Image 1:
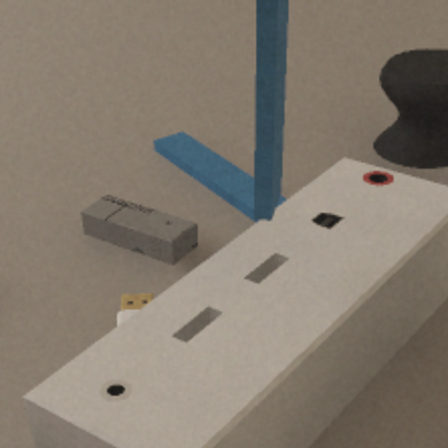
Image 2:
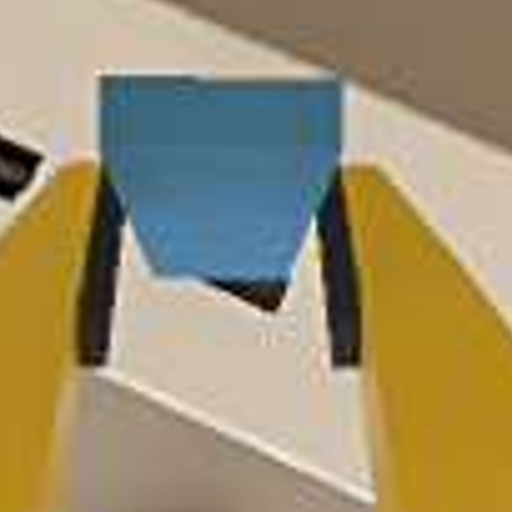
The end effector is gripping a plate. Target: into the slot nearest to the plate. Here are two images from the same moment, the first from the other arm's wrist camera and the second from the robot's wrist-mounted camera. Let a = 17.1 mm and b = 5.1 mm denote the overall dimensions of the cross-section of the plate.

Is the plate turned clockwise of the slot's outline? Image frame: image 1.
No.
